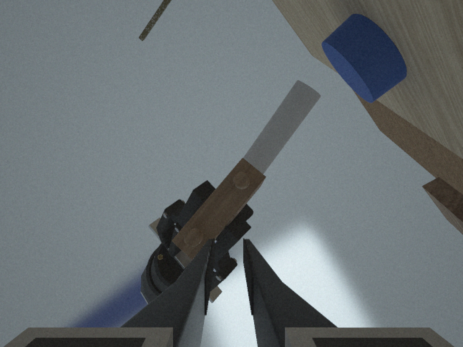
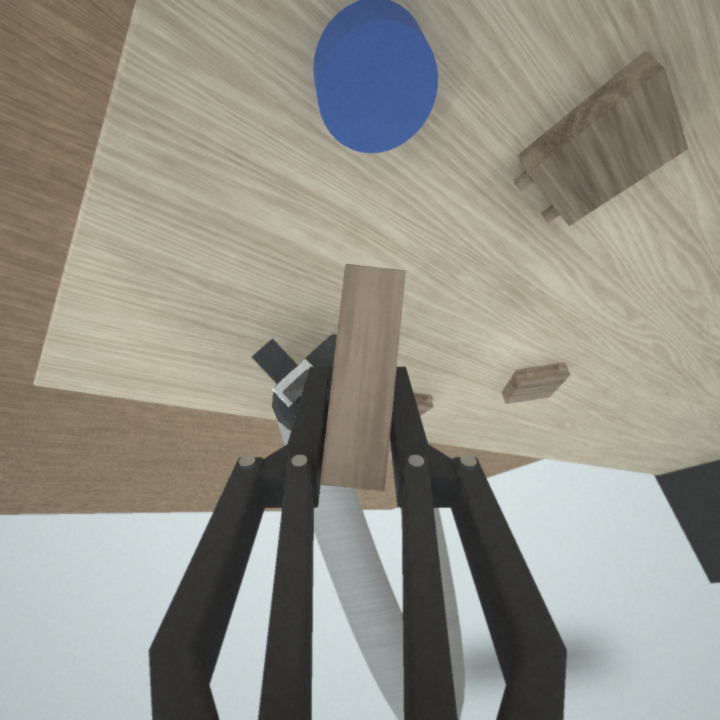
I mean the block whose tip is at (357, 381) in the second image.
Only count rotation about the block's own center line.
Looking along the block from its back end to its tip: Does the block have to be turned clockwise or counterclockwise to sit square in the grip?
Counterclockwise

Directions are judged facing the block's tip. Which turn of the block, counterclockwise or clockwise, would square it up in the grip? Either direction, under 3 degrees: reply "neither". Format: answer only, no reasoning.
Clockwise

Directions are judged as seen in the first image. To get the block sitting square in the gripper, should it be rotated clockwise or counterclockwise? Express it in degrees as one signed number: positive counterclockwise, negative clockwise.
-6
